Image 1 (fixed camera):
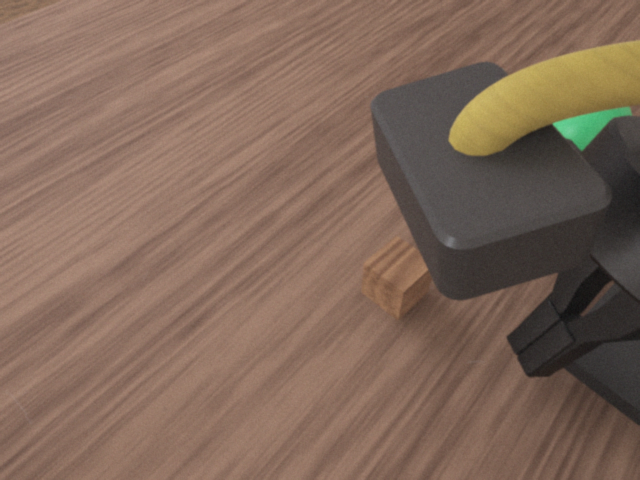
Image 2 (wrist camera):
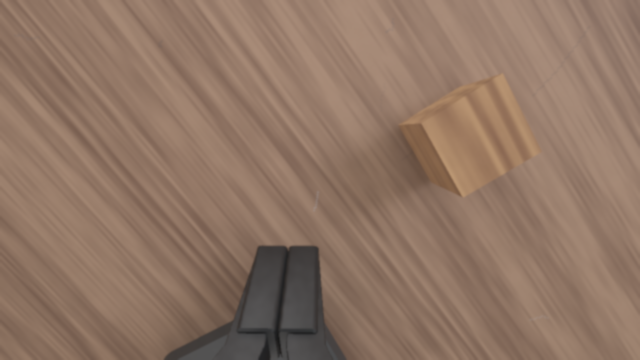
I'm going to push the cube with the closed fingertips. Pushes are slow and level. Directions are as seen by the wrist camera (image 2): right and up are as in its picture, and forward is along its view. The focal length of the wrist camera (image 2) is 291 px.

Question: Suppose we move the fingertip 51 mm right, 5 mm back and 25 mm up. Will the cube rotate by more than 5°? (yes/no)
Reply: yes

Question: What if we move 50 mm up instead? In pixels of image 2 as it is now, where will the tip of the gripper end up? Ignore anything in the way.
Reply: (289, 103)

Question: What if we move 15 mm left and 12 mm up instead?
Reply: (241, 221)
